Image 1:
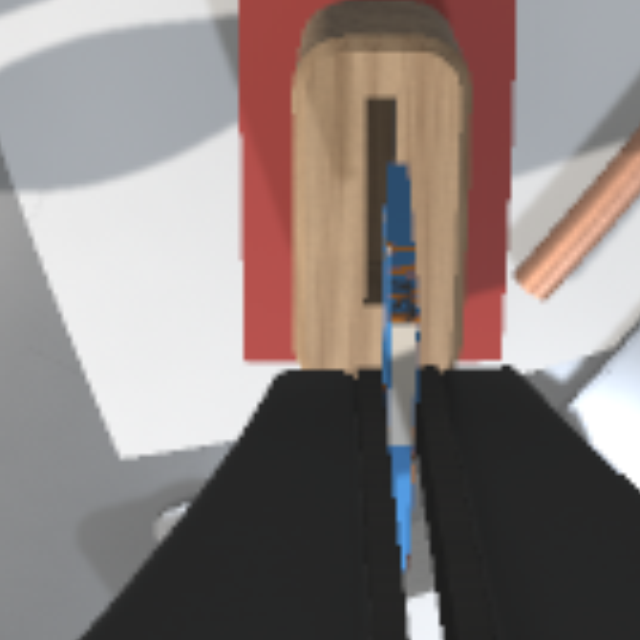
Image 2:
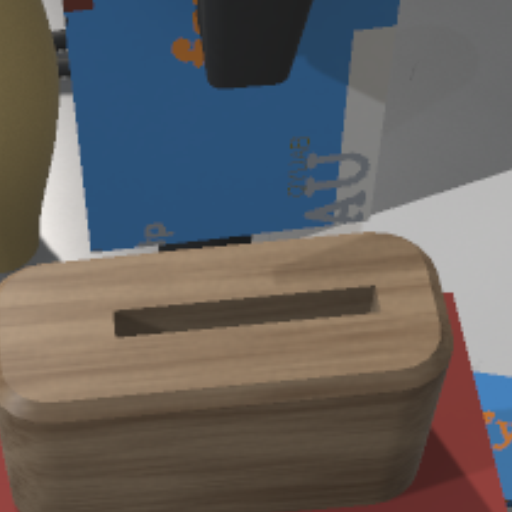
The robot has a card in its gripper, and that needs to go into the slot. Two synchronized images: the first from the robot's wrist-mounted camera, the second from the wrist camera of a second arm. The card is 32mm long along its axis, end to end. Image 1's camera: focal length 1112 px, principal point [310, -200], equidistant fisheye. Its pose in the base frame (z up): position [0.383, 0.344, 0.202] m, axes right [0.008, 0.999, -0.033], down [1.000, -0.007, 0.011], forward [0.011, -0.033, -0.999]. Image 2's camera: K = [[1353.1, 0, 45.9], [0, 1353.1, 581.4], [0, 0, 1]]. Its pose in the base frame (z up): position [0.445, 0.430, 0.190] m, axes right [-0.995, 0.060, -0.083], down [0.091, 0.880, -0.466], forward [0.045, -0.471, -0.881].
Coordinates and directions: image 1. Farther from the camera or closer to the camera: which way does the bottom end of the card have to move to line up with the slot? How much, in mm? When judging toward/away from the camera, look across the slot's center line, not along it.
Closer, 2.4 mm
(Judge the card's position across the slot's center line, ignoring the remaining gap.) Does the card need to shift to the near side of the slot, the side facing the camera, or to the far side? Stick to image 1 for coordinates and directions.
near
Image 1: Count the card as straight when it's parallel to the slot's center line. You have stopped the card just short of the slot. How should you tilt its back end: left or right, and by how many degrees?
Right, 2°
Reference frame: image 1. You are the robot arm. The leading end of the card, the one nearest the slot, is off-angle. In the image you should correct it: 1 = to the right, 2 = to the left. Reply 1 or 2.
2
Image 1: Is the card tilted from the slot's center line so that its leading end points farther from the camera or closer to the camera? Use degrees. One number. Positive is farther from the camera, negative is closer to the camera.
-1
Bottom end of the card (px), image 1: [395, 272]
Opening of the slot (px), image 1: [380, 205]
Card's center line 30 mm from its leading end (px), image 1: [399, 442]
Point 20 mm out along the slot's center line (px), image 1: [386, 282]
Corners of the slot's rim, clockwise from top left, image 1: [366, 97], [397, 97], [393, 305], [364, 306]
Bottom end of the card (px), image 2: [227, 229]
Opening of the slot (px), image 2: [245, 311]
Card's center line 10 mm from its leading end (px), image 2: [228, 141]
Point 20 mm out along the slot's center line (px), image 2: [257, 156]
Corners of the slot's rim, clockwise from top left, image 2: [112, 310], [375, 285], [381, 312], [115, 337]
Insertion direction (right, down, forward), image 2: [0.08, 0.47, 0.88]
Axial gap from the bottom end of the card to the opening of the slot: 12.8 mm
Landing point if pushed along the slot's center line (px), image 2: [223, 323]
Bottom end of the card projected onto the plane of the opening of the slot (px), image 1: [390, 224]
